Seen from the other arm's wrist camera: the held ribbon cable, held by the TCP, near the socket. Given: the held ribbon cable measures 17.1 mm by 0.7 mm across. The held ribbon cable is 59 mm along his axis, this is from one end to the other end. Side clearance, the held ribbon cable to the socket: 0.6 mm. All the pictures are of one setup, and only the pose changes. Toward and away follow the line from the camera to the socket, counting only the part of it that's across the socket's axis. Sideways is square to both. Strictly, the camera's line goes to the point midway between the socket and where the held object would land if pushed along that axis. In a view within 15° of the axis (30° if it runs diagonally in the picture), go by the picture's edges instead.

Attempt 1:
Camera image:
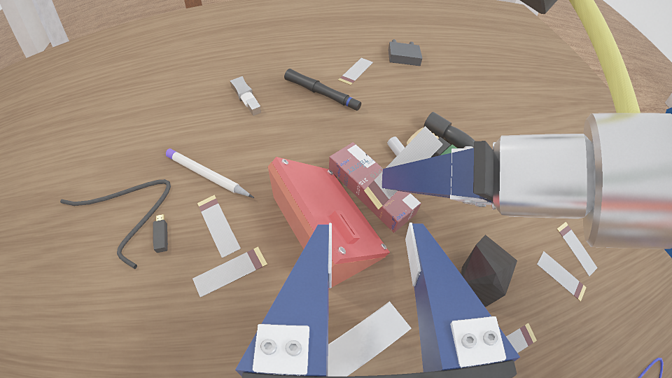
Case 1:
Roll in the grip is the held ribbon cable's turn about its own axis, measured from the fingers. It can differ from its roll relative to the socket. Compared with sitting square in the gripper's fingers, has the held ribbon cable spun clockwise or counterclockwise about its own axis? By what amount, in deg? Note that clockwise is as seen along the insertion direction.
0°
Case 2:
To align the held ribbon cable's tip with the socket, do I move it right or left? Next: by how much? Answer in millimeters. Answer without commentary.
0.0 mm
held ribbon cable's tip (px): (371, 199)
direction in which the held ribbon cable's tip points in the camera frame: [-0.63, 0.68, 0.38]

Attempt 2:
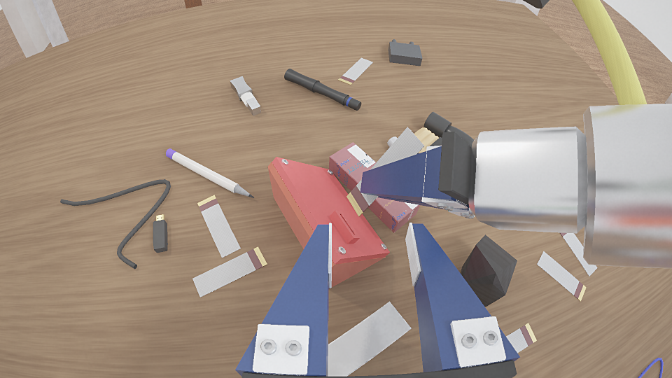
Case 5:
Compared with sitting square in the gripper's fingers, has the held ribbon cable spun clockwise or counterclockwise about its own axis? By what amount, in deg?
0°
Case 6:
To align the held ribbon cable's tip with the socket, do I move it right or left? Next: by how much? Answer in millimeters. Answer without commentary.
right, 5.6 mm
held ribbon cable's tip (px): (352, 206)
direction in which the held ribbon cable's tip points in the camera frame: [-0.58, 0.69, 0.43]

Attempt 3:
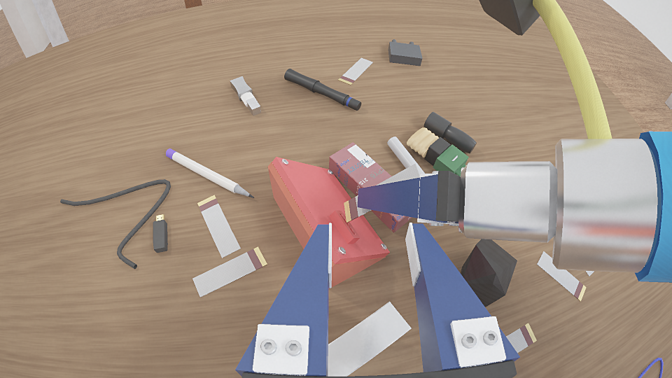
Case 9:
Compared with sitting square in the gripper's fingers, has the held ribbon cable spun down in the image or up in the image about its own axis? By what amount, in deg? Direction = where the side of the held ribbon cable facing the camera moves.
up, 23°
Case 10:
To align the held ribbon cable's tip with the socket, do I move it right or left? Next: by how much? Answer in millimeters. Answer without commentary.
right, 6.5 mm
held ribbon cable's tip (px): (345, 212)
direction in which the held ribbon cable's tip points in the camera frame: [-0.78, 0.45, 0.43]

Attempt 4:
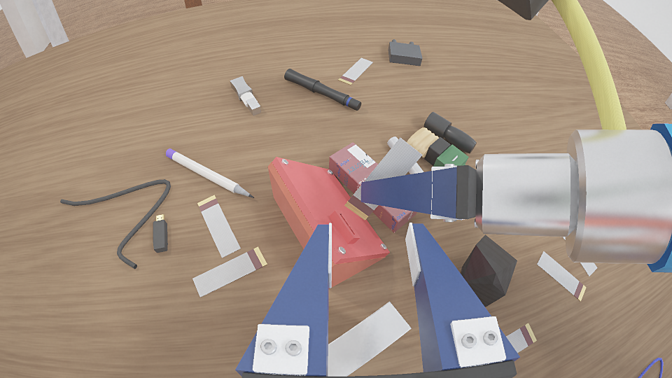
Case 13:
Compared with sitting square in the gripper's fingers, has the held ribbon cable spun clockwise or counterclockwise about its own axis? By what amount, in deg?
counterclockwise, 31°
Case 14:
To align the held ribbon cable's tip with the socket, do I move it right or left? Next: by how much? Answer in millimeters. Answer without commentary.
right, 1.8 mm
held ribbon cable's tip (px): (354, 212)
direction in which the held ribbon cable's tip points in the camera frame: [-0.55, 0.70, 0.47]

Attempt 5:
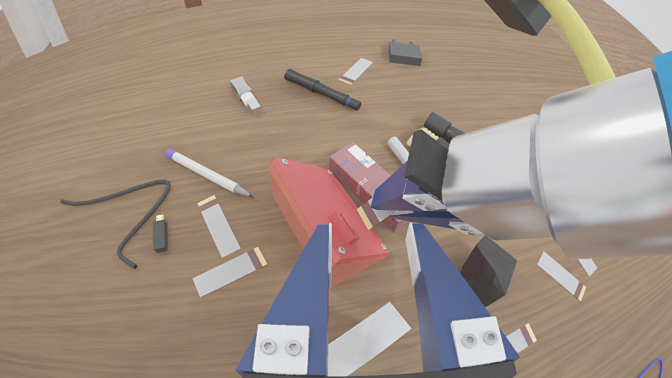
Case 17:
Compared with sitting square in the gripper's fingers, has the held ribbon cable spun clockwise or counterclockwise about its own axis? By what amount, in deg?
counterclockwise, 29°
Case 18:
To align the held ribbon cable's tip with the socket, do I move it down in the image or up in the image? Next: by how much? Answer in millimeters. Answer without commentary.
up, 5.2 mm
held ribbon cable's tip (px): (362, 219)
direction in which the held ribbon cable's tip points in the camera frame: [-0.73, 0.58, 0.35]

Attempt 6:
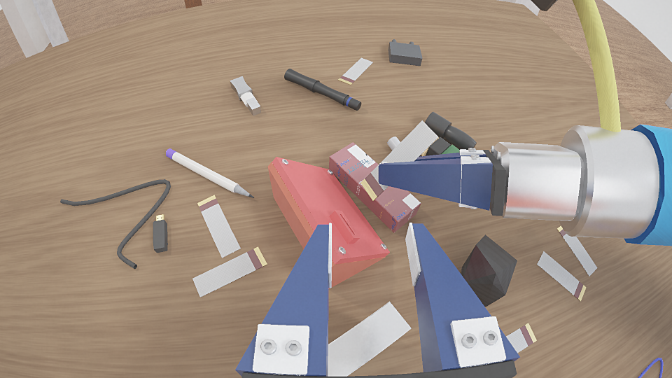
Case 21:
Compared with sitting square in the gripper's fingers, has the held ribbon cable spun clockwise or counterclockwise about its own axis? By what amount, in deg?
clockwise, 31°
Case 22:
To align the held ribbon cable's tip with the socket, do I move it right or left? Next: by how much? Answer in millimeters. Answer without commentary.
right, 5.9 mm
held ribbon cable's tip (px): (366, 191)
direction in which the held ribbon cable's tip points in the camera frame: [-0.66, 0.68, 0.33]

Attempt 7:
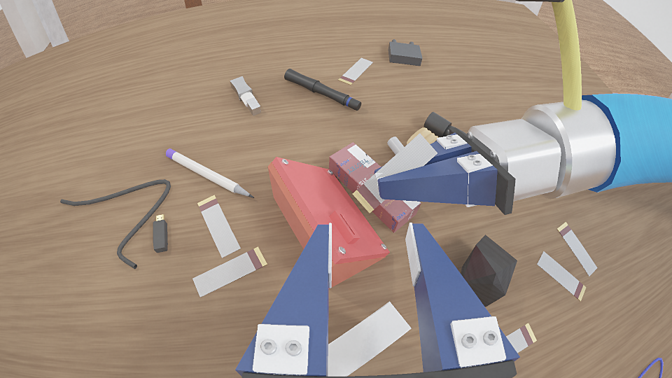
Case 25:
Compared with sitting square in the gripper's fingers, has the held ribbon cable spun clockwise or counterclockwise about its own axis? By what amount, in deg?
clockwise, 27°
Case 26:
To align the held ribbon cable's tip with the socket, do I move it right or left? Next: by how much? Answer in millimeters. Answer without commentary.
right, 3.2 mm
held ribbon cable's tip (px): (361, 203)
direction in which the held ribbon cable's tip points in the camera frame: [-0.72, 0.65, 0.23]

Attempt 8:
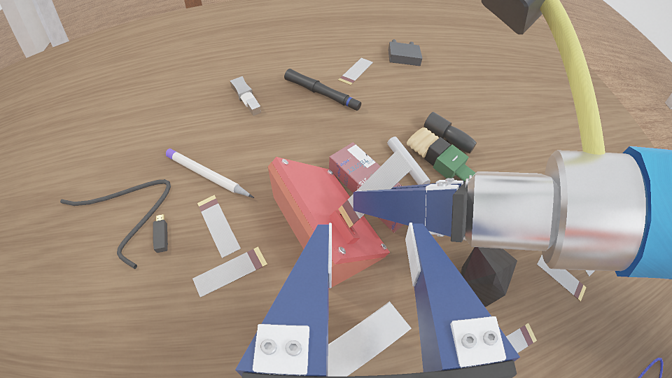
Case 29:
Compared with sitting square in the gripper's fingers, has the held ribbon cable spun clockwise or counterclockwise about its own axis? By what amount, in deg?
clockwise, 20°
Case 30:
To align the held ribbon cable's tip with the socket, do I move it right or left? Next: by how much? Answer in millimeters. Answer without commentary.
right, 4.5 mm
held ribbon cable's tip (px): (344, 218)
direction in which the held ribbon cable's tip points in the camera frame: [-0.64, 0.66, 0.38]
